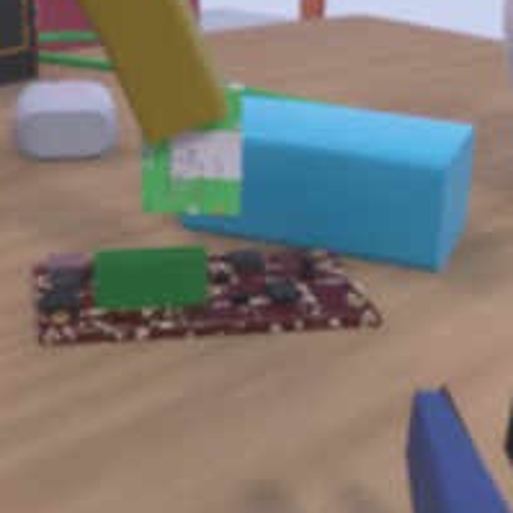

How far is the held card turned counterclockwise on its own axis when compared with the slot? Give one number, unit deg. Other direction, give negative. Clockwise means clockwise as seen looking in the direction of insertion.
-13.4

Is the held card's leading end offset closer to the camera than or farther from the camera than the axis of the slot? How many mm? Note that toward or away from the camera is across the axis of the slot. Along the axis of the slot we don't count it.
Farther, 1 mm

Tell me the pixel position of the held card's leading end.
[190, 212]

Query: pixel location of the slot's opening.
[150, 251]

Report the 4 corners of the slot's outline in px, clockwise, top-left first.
[99, 251], [199, 246], [201, 251], [101, 256]

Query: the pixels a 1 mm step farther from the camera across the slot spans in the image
1.5

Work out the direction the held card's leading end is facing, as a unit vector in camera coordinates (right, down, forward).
[0.00, 0.91, 0.43]

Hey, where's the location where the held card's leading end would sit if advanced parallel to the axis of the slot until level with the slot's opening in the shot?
[190, 249]
